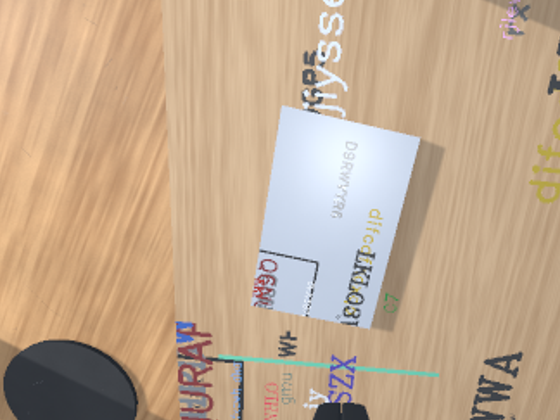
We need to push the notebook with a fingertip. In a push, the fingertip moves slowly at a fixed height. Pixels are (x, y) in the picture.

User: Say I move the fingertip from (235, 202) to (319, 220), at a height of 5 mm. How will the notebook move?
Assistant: It slides along with almost no turn.
